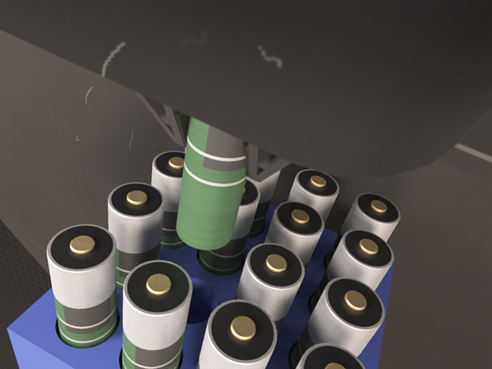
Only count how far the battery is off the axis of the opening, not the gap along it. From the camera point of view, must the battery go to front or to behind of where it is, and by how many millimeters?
To front, 1.0 mm
